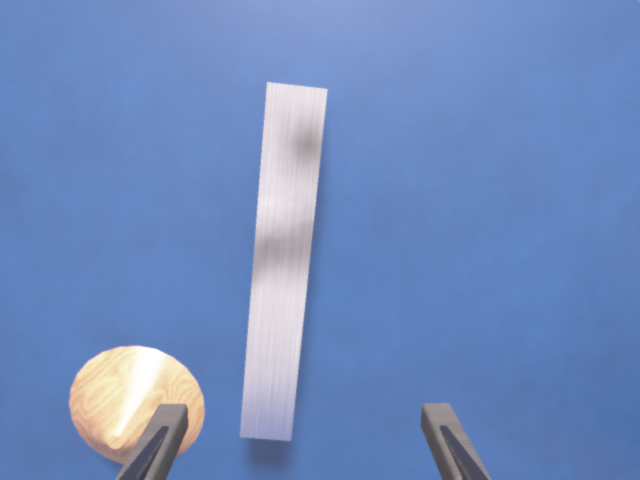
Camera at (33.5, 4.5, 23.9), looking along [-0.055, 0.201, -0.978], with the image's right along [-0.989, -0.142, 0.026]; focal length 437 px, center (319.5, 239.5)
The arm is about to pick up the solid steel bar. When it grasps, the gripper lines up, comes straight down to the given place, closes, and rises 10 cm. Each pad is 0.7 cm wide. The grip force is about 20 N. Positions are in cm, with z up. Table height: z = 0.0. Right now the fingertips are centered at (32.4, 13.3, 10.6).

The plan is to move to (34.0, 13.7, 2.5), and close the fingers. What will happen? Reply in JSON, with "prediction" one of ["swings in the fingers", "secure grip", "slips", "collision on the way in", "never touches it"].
{"prediction": "swings in the fingers"}

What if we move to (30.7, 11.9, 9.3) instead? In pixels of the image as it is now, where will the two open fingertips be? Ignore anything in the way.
(249, 366) and (465, 366)

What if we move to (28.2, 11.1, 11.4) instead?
(321, 386) and (569, 386)

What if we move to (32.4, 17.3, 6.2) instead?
(207, 436) and (380, 435)
